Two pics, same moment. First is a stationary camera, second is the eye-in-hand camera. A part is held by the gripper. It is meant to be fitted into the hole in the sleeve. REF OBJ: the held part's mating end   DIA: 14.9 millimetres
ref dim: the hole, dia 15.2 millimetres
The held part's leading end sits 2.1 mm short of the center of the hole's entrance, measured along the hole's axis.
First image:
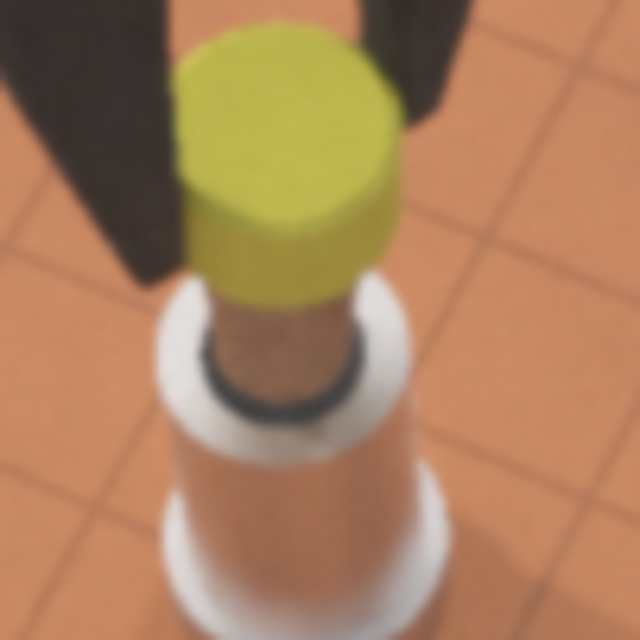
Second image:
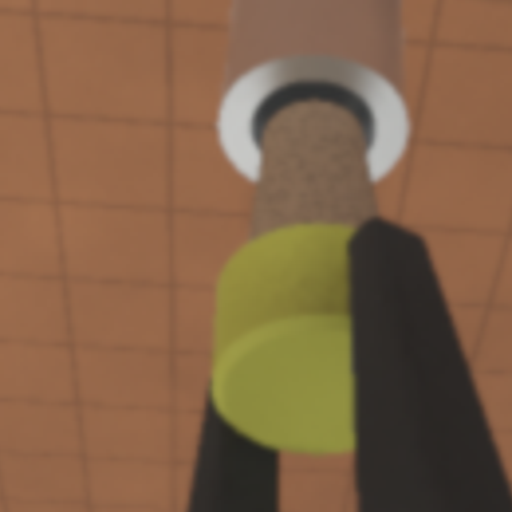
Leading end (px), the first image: x=281, y=342
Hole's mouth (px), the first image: x=282, y=351
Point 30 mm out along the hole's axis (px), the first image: x=263, y=194
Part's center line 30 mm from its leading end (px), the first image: x=279, y=173
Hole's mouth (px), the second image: x=313, y=130
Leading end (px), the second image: x=313, y=141
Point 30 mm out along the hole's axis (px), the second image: x=307, y=323
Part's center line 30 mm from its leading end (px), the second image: x=318, y=330
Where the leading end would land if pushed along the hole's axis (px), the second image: x=313, y=130
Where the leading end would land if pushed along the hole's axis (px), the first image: x=283, y=352

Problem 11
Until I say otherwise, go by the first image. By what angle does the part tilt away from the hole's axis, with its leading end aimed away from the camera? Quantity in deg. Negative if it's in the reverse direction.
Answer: -1.4

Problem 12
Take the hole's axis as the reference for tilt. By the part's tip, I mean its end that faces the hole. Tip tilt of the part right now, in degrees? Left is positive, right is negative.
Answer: +3.0°

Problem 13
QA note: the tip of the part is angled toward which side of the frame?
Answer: Left

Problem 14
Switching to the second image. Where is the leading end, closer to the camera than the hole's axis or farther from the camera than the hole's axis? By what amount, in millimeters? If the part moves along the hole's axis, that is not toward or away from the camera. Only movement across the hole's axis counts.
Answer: Farther, 0.1 mm
